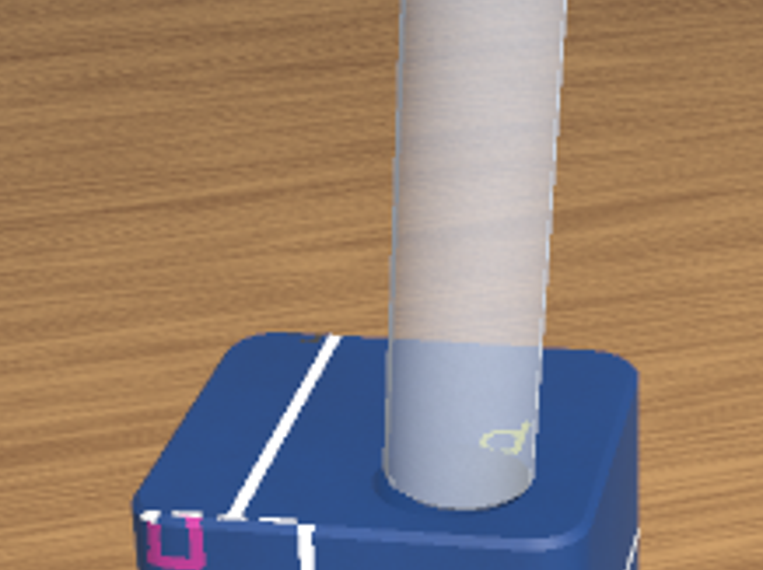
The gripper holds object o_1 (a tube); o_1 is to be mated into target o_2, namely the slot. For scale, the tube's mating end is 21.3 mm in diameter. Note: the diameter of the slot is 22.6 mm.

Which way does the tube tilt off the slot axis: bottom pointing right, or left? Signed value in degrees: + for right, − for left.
-4
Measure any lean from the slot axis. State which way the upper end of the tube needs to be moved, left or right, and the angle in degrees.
Left, 4 degrees
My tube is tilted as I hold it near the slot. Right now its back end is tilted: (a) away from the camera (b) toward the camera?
b
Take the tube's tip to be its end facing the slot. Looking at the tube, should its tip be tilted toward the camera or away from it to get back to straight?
toward
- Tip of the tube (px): (458, 475)
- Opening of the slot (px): (451, 479)
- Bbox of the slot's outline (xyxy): [372, 444, 530, 517]
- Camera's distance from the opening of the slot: 39.6 cm
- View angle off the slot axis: 63 degrees
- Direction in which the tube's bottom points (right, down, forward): [-0.08, 0.84, 0.54]
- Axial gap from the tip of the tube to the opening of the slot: 1 mm
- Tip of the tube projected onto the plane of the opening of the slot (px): (458, 481)
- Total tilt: 6 degrees
